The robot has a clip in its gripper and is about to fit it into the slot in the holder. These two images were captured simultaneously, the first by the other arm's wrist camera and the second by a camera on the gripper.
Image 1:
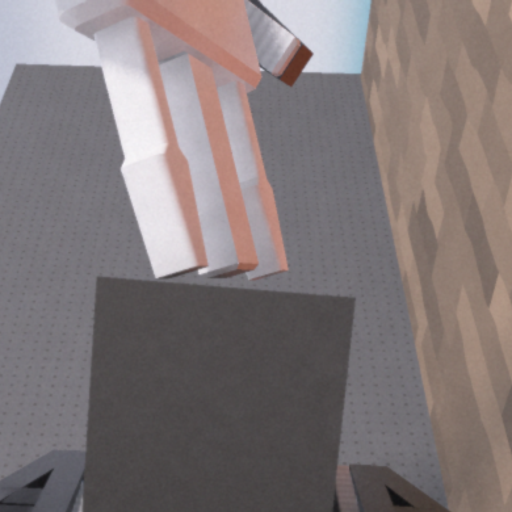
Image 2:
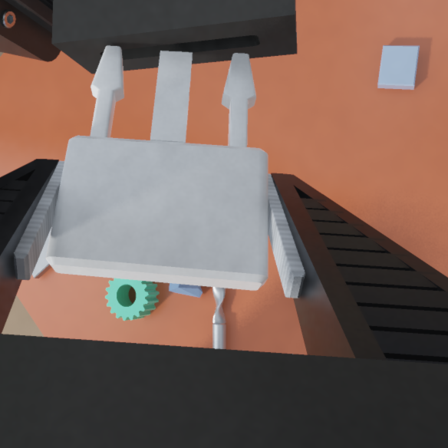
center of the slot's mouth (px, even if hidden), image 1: (250, 300)
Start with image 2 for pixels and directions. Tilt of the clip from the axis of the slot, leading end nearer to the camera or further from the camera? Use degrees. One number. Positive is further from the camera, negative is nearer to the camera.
19
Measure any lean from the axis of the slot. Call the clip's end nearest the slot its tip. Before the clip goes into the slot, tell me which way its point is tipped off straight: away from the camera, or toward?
Away
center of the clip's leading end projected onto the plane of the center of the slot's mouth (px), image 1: (228, 298)
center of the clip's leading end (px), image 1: (230, 274)
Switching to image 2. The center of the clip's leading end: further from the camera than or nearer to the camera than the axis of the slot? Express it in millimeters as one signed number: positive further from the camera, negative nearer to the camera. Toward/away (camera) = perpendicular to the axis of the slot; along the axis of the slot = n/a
-2.3
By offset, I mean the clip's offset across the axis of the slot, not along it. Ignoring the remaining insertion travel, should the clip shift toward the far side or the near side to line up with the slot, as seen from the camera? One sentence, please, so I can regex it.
It should shift toward the far side.
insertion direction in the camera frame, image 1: [-0.09, 0.98, 0.16]
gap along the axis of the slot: 2.5 mm
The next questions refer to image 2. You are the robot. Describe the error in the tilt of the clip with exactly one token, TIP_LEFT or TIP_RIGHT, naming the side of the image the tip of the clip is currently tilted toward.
TIP_RIGHT
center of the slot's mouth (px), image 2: (177, 48)
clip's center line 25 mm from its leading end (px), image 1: (168, 21)
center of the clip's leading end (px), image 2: (176, 56)
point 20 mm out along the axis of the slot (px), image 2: (177, 145)
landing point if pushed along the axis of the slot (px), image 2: (176, 44)
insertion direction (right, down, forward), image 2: [0.00, -0.99, 0.13]
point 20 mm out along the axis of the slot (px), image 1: (269, 91)
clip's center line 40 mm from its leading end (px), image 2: (157, 250)
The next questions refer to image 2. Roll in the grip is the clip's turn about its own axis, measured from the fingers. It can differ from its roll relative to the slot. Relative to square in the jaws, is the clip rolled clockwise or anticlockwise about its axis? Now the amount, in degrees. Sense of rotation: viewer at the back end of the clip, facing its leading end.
anticlockwise, 2 deg
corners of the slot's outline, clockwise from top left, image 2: (97, 52), (257, 34), (260, 45), (108, 61)
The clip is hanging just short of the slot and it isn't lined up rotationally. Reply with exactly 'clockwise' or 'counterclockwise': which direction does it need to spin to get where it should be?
counterclockwise
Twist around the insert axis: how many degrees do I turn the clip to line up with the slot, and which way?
14°, counterclockwise
